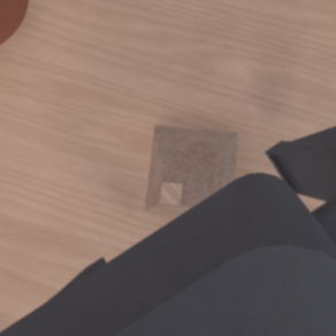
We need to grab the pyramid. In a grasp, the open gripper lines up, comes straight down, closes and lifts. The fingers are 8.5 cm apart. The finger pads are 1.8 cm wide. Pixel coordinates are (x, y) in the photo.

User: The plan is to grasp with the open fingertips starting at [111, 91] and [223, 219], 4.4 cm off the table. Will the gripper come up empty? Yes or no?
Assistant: No
